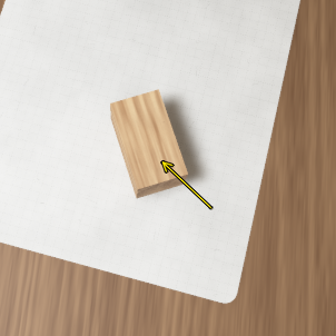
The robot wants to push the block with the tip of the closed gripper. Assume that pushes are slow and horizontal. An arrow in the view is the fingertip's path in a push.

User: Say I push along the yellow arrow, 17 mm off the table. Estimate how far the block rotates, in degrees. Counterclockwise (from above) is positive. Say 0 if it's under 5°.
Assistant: 0
